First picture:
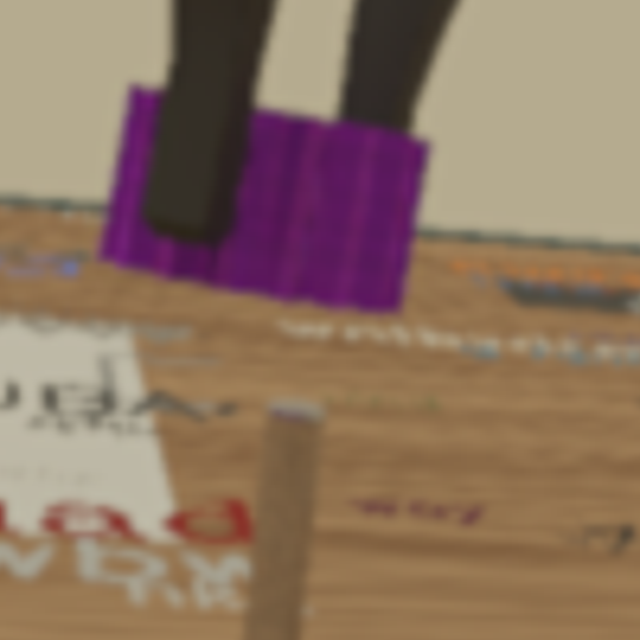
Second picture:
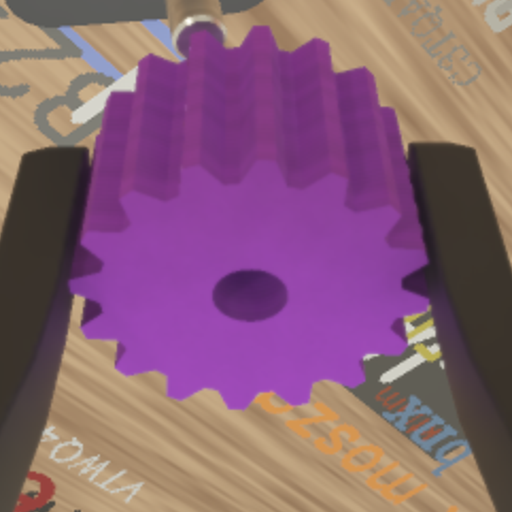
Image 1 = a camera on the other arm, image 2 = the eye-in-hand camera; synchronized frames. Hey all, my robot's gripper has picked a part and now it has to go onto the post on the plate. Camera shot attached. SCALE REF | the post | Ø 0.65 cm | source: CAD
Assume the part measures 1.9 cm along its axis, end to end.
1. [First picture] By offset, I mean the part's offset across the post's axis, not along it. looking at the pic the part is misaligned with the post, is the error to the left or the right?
to the left
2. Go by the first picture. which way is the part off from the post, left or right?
left
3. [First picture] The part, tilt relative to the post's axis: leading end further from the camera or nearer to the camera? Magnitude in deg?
Nearer, 8 degrees
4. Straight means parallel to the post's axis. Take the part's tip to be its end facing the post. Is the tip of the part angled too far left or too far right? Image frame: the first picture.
Too far left
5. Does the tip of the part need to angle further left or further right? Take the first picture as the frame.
Further right
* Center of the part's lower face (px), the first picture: (249, 285)
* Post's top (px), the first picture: (296, 406)
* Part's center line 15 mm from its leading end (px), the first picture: (275, 145)
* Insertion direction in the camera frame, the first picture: [-0.11, 0.98, 0.19]
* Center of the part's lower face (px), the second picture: (248, 149)
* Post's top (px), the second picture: (200, 40)
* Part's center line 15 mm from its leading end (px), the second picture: (249, 263)
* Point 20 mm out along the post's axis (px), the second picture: (228, 164)
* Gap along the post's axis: 12.7 mm
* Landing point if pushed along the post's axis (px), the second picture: (229, 74)
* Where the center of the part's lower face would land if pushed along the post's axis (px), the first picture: (237, 401)
